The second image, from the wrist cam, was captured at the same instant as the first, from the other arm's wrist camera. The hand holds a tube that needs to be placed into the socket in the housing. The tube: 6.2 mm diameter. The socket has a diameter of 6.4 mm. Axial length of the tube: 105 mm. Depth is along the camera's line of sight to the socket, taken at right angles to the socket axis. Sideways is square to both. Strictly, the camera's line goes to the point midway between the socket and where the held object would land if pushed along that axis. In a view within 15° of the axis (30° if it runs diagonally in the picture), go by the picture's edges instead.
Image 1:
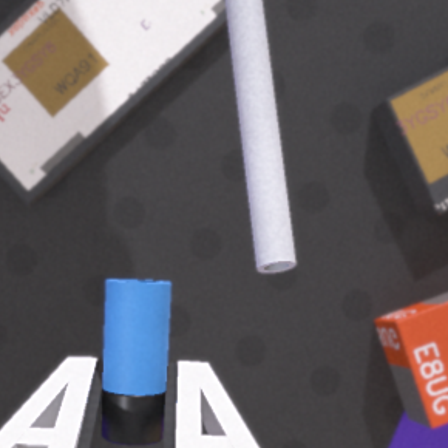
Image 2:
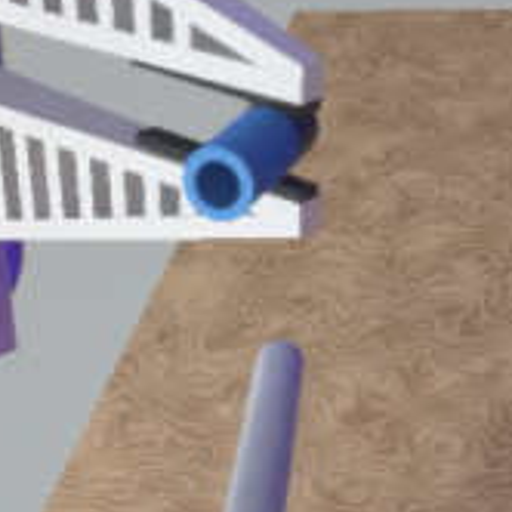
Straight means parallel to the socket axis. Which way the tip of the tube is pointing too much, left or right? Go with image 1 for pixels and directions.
It points too much to the right.

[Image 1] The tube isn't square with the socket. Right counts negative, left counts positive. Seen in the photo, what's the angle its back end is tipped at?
9°

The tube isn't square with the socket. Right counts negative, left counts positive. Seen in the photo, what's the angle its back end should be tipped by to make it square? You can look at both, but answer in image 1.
-9°

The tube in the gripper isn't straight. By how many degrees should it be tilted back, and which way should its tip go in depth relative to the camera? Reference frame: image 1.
18°, tip away from the camera

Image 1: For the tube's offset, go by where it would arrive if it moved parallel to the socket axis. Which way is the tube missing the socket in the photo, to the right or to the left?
It's missing it to the right.

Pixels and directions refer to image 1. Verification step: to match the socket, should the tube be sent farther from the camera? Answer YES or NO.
NO
